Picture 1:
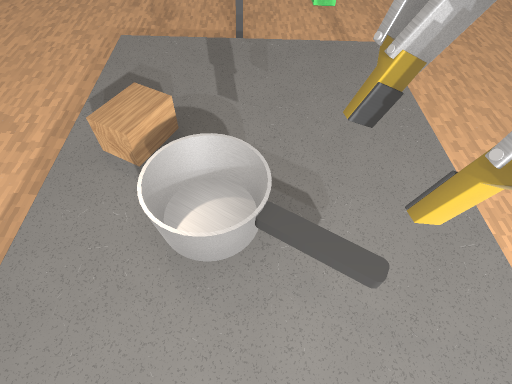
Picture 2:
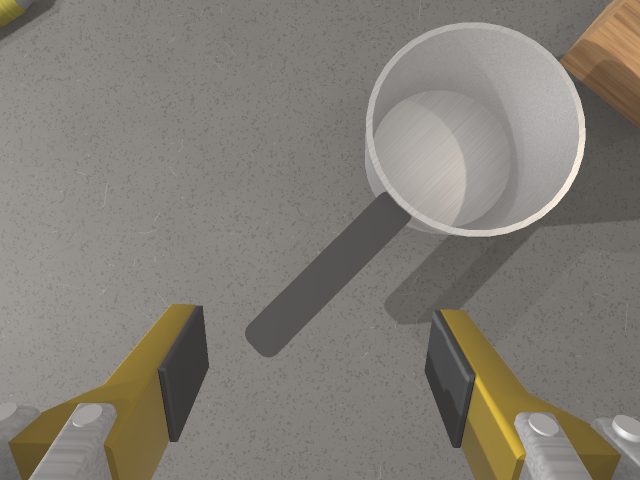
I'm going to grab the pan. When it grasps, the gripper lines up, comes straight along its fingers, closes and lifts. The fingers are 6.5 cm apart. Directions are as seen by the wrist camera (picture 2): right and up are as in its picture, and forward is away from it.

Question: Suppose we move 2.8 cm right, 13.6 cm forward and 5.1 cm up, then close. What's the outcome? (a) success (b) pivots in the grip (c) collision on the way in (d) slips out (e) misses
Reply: c

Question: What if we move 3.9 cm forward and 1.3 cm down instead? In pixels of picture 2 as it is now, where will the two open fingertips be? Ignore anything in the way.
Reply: [236, 344] and [399, 347]

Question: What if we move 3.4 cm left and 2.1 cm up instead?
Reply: [89, 265] and [311, 270]

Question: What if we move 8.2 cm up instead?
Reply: [206, 56] and [428, 61]

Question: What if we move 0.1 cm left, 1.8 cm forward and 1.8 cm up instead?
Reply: [220, 269] and [410, 273]
